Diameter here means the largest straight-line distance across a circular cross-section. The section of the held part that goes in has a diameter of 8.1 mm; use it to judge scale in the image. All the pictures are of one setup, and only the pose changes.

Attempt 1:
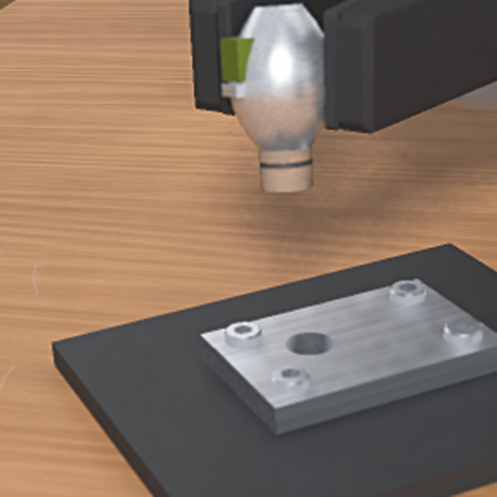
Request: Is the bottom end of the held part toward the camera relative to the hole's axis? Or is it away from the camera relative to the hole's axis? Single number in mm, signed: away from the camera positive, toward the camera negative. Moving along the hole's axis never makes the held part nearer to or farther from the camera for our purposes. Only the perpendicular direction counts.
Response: -5
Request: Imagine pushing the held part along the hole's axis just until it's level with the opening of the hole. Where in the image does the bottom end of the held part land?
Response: (291, 359)
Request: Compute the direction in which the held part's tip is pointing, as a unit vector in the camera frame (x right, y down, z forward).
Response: [0.07, 0.94, 0.35]

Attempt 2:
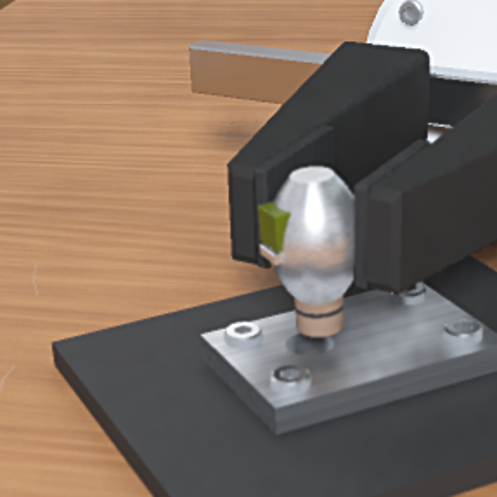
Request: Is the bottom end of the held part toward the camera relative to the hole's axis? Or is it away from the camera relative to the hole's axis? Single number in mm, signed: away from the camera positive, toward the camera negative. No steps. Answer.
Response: -1
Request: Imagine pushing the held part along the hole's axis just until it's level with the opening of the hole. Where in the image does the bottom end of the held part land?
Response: (320, 346)
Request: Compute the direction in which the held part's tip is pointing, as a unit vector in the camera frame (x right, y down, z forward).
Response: [0.10, 0.84, 0.53]

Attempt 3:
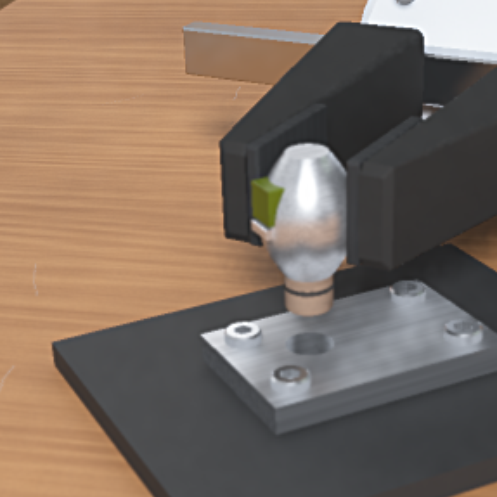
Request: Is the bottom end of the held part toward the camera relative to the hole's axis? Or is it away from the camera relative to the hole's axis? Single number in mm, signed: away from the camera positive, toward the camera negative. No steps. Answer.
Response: 0
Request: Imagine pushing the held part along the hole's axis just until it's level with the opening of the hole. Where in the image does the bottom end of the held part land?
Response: (309, 343)
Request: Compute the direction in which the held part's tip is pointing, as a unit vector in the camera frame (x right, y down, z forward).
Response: [0.06, 0.84, 0.54]

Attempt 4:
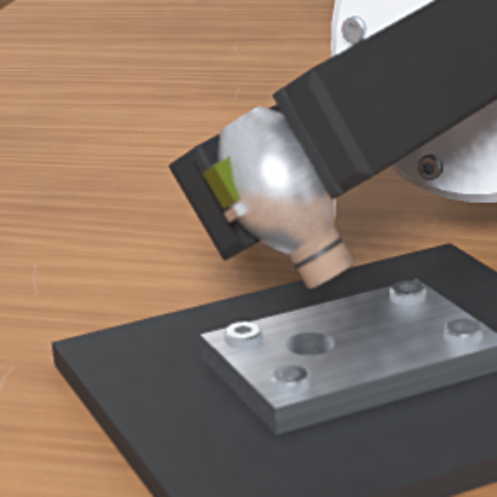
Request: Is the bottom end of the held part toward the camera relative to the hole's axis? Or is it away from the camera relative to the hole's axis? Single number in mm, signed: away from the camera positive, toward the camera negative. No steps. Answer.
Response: -18
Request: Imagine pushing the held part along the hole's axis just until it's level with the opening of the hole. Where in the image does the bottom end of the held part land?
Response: (332, 396)
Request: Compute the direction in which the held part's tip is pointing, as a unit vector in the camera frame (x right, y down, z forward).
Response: [0.51, 0.85, 0.15]

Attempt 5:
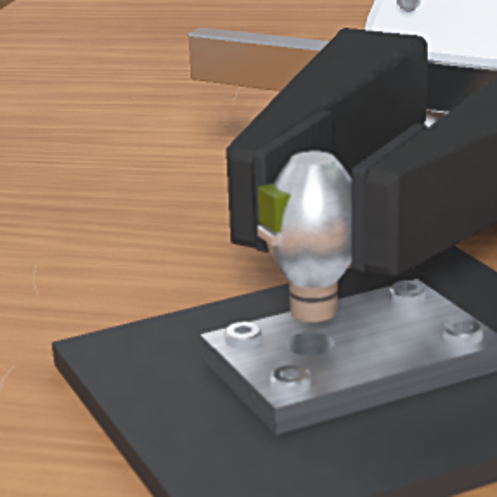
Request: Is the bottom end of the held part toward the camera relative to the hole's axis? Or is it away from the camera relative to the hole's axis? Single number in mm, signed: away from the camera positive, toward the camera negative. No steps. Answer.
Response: 1
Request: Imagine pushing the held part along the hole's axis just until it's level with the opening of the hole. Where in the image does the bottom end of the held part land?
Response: (314, 339)
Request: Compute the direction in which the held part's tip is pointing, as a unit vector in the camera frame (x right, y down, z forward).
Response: [0.05, 0.86, 0.51]

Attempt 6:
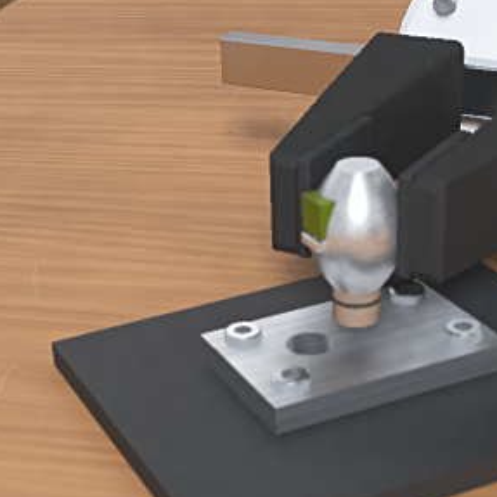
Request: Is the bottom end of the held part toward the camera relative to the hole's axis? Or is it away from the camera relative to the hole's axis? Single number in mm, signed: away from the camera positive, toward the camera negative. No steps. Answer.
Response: 1
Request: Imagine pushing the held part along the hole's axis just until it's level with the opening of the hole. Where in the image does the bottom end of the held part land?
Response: (356, 340)
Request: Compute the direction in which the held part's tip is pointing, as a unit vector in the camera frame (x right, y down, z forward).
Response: [0.06, 0.84, 0.54]

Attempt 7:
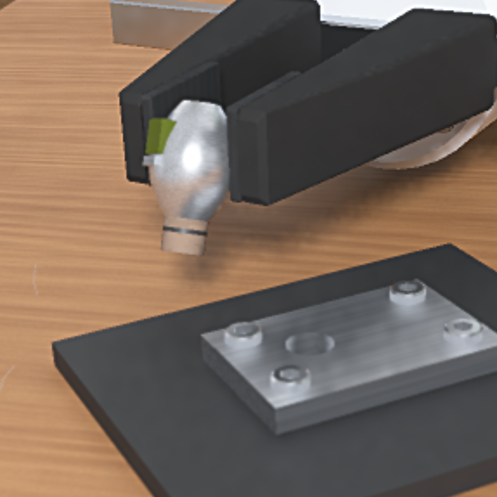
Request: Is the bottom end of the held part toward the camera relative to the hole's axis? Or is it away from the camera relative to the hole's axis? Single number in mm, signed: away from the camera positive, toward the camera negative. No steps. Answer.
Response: 23
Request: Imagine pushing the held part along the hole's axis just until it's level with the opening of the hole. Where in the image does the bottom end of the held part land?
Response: (185, 292)
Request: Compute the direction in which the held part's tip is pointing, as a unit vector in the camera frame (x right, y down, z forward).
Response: [-0.13, 0.98, 0.16]

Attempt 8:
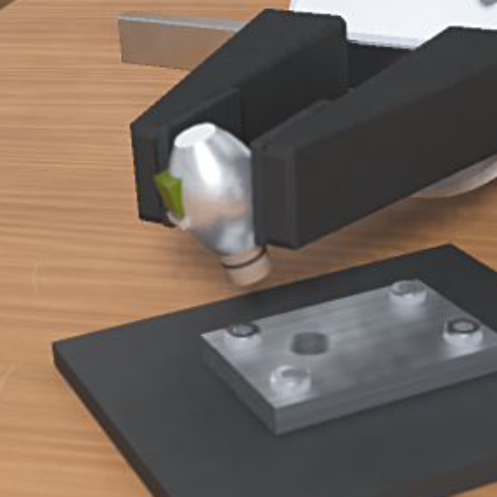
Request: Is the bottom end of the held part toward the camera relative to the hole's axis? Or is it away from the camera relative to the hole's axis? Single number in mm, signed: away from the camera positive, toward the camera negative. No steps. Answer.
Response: 7
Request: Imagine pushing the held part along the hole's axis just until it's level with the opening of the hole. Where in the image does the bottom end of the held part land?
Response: (253, 326)
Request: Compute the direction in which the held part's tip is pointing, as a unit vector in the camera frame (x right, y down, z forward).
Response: [0.36, 0.74, 0.57]
